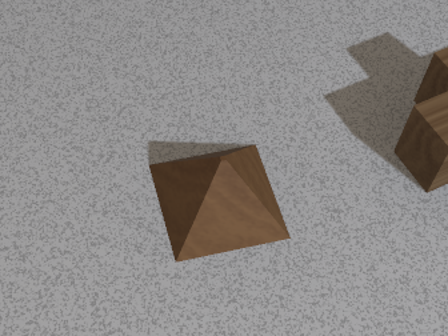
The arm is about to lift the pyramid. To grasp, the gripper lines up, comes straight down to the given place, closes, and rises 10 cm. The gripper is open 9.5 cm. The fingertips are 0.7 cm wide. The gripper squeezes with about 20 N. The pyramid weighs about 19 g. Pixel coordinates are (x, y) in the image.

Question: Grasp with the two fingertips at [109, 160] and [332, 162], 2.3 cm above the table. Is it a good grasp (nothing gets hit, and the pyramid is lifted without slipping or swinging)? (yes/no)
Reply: no
